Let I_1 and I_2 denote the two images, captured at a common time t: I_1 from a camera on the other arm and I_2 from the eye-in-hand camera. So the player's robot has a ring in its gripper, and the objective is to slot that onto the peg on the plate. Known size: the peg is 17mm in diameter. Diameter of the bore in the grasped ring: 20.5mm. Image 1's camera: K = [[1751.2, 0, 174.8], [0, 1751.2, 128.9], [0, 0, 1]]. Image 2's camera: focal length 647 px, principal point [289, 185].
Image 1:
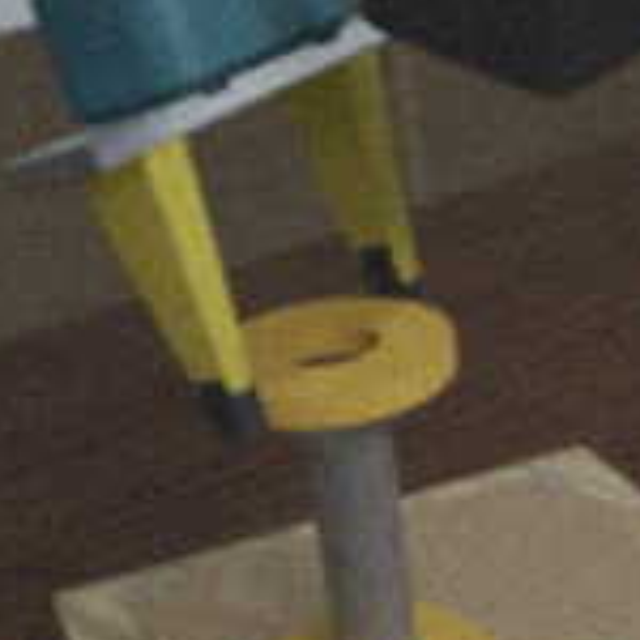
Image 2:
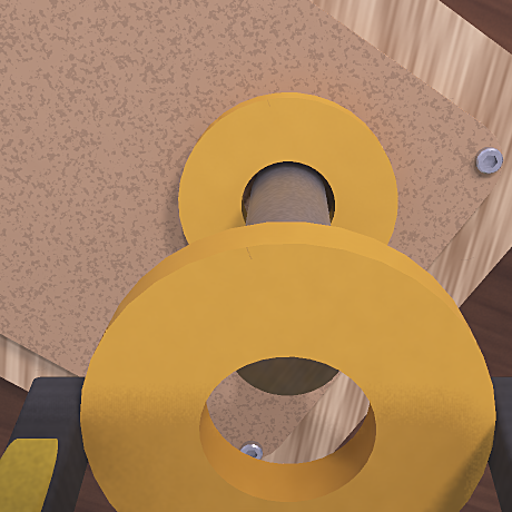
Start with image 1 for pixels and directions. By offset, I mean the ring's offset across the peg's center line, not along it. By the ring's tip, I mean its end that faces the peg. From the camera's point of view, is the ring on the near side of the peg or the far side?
The far side.

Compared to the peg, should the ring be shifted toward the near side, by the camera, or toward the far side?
Toward the near side, 0.8 mm.

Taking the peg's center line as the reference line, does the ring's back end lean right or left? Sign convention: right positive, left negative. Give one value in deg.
0

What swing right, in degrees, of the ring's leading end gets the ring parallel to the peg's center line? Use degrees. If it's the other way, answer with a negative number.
0

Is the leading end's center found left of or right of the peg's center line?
left

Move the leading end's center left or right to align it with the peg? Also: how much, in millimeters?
right, 1.2 mm

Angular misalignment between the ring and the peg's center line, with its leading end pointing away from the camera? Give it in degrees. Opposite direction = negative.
0

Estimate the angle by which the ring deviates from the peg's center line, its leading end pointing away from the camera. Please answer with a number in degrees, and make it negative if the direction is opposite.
0
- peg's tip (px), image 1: [344, 423]
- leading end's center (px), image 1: [331, 374]
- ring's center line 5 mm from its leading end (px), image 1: [327, 350]
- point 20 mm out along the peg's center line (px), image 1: [330, 327]
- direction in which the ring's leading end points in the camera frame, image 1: [0.16, 0.96, 0.25]
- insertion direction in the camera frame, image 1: [0.16, 0.95, 0.25]
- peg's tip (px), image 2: [287, 344]
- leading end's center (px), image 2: [288, 398]
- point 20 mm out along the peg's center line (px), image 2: [287, 445]
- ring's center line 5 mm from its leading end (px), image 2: [287, 425]
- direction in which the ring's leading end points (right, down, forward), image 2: [0.00, -0.33, 0.94]
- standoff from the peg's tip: 9.9 mm
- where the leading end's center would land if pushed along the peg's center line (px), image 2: [288, 352]
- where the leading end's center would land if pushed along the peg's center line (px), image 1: [338, 422]
